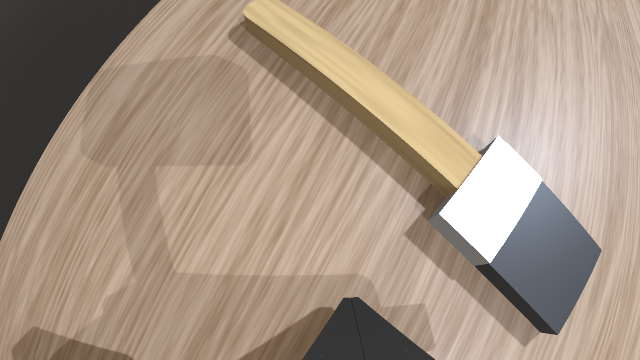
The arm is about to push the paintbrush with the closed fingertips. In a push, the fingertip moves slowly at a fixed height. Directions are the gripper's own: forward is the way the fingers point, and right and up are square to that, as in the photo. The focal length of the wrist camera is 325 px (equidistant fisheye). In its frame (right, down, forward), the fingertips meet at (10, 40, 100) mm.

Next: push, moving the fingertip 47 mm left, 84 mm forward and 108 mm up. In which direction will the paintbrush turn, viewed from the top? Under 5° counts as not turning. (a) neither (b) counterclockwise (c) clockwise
a
